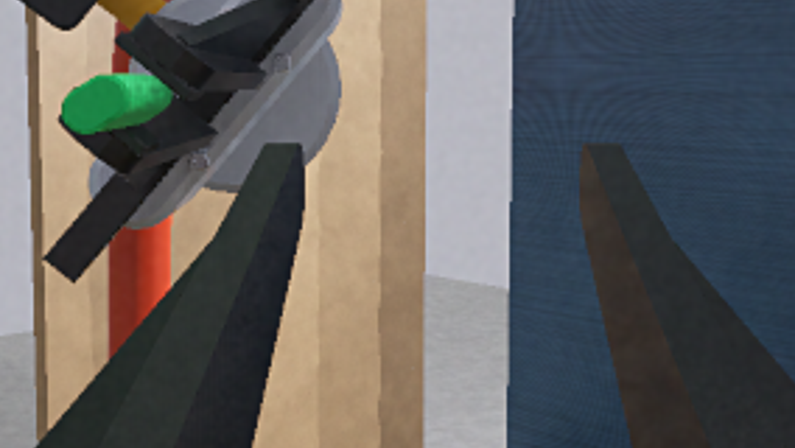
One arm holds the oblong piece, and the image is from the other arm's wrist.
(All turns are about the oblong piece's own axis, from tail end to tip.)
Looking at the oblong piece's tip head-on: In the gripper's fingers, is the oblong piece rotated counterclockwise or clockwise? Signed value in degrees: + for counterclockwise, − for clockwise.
-17
